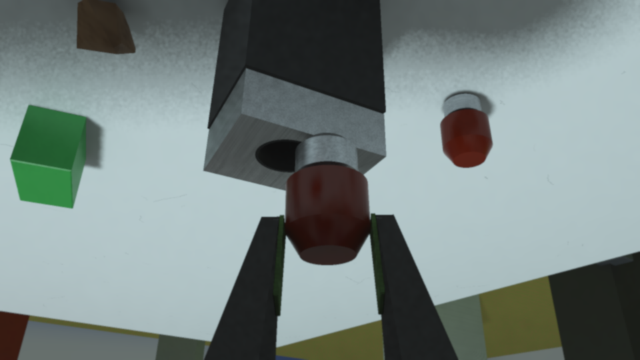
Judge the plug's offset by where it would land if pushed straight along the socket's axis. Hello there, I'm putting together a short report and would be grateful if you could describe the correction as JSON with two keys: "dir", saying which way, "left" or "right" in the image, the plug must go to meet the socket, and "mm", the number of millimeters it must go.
{"dir": "left", "mm": 12.0}
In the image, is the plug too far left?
No
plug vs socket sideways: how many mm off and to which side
12.0 mm, right
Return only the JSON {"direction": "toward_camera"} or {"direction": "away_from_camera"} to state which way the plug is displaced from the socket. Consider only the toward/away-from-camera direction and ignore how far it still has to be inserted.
{"direction": "toward_camera"}
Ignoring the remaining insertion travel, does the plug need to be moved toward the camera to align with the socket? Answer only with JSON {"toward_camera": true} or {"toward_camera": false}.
{"toward_camera": false}
